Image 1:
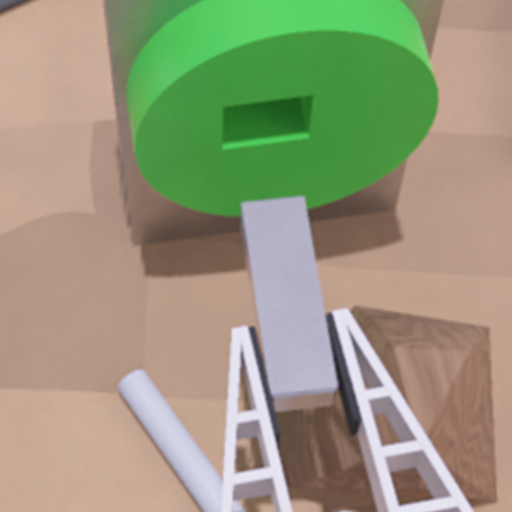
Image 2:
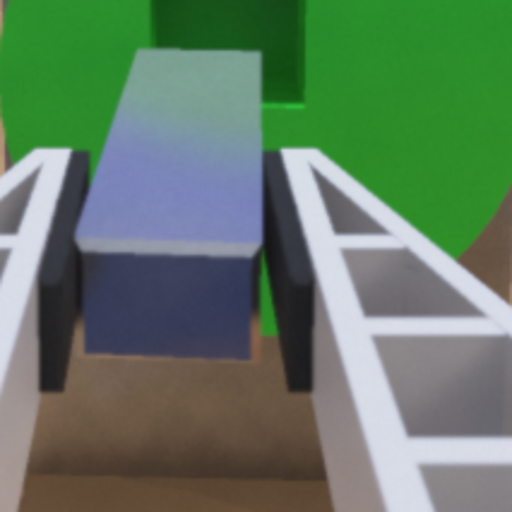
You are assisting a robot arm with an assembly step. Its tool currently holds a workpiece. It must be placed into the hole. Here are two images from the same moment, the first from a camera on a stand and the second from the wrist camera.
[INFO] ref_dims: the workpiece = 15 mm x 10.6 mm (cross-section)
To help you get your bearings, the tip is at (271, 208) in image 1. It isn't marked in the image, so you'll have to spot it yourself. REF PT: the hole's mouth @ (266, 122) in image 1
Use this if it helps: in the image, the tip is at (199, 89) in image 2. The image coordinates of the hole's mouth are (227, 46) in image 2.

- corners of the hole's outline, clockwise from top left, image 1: (222, 106), (313, 94), (308, 137), (222, 149)
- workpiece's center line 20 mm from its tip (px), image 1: (283, 282)
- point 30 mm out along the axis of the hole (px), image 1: (289, 222)
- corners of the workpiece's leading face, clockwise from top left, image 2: (144, 53), (254, 55), (253, 125), (145, 122)
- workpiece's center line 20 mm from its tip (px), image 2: (189, 154)
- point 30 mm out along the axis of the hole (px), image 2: (229, 110)
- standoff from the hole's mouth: 25.9 mm
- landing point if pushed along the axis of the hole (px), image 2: (202, 37)
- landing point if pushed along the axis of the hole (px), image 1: (252, 121)

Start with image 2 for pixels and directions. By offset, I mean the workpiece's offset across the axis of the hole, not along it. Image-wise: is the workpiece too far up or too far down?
Too far up

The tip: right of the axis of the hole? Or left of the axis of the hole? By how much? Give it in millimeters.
3.7 mm left

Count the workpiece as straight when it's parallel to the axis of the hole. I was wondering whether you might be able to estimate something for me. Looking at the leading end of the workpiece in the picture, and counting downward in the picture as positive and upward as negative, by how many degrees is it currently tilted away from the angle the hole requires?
-3°

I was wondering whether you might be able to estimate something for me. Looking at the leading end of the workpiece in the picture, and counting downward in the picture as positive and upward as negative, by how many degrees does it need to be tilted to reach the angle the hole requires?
+3°

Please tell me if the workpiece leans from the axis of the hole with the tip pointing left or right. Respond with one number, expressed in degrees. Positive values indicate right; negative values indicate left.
+2
